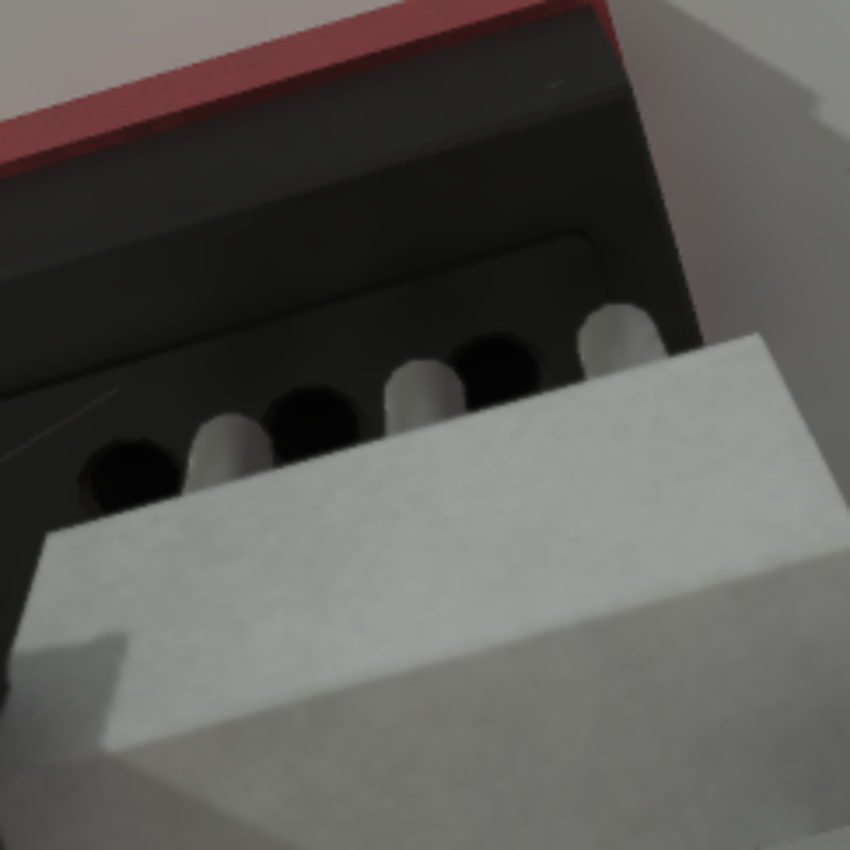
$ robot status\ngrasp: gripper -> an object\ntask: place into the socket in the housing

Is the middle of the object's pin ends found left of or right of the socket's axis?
right
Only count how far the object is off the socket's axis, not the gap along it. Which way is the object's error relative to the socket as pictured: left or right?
Right
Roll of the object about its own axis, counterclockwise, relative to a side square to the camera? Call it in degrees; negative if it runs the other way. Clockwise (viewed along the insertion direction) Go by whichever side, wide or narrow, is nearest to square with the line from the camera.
12
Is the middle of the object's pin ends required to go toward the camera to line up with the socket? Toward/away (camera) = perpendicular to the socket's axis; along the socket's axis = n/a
no
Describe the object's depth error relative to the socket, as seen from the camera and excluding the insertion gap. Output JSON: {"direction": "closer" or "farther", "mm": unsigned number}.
{"direction": "closer", "mm": 6}
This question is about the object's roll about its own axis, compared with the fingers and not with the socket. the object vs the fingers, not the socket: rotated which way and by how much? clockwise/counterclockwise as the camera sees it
counterclockwise, 16°
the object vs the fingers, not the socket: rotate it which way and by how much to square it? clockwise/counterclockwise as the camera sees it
clockwise, 16°
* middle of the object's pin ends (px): [424, 395]
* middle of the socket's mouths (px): [314, 437]
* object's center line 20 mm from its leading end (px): [439, 576]
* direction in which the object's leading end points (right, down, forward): [-0.03, -0.25, 0.97]
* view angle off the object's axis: 26 deg
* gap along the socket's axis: 6 mm
